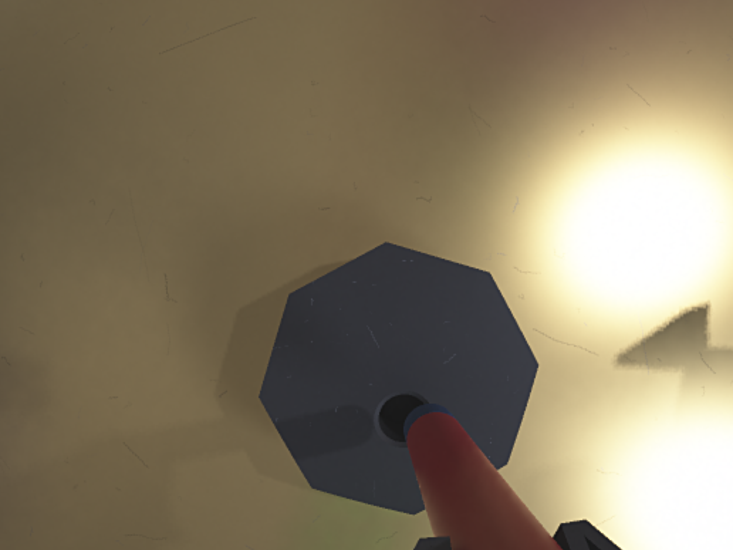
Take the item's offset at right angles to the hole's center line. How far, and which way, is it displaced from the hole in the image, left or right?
6.0 mm right

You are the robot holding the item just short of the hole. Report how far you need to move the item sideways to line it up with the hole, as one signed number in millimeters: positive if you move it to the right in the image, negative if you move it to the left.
-6.0 mm

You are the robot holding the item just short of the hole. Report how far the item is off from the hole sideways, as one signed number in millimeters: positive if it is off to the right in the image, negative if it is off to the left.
+6.0 mm

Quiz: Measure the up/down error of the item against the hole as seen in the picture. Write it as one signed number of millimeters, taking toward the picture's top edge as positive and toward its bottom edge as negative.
+4.9 mm

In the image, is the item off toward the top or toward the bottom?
Top

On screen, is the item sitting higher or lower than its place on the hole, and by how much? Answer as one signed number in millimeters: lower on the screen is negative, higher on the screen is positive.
+4.9 mm
